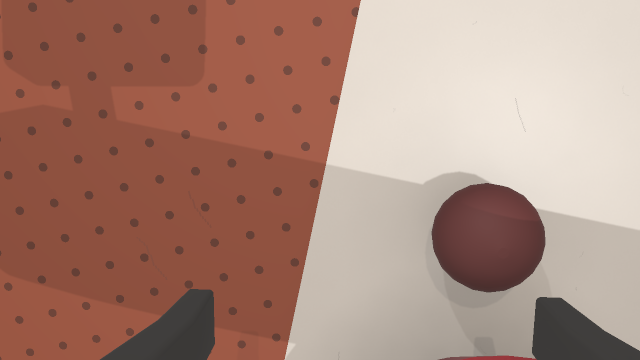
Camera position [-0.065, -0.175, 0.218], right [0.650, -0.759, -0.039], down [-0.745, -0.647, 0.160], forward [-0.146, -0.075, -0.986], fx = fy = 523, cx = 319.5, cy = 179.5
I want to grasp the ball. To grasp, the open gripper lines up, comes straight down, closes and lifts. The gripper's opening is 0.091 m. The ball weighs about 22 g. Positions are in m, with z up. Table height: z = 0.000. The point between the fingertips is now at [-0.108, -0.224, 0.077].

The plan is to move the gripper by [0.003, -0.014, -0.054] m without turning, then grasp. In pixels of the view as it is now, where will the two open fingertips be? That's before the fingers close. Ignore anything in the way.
[280, 278] and [514, 283]

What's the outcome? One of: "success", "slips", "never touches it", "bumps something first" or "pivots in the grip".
bumps something first

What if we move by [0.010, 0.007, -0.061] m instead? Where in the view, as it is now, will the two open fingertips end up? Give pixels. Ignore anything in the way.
[253, 225] and [483, 229]

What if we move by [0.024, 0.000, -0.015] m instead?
[273, 243] and [571, 249]

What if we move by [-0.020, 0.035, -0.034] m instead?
[124, 256] and [382, 261]

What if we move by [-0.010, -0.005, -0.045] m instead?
[236, 295] and [480, 300]

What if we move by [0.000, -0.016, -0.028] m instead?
[270, 314] and [538, 320]
